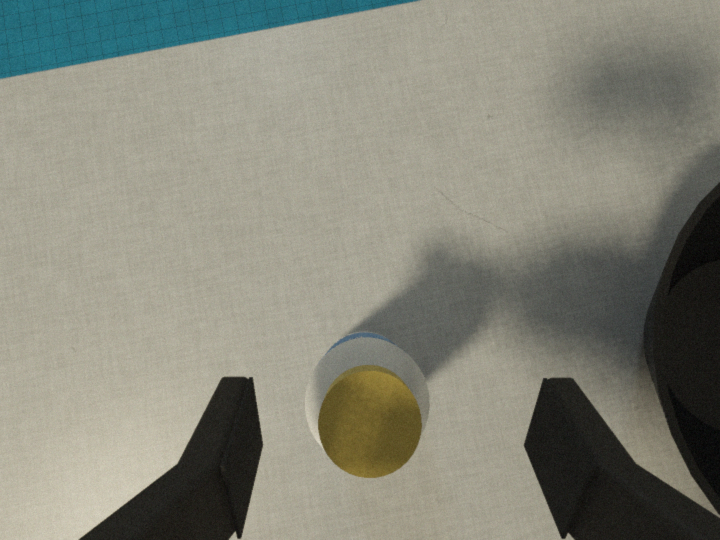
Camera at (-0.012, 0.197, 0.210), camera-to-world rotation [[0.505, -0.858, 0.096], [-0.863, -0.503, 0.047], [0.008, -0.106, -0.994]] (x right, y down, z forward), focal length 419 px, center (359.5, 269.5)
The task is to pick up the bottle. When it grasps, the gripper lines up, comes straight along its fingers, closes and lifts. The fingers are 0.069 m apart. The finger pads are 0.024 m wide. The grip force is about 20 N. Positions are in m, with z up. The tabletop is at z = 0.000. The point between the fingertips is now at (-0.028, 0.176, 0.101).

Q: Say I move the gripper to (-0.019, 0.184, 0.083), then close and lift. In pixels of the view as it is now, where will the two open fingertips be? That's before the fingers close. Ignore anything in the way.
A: (265, 354) and (498, 355)

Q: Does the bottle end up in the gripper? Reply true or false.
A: true

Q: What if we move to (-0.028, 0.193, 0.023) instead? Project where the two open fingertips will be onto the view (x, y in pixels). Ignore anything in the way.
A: (265, 350) and (423, 350)

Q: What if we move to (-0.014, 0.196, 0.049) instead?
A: (265, 318) and (447, 319)
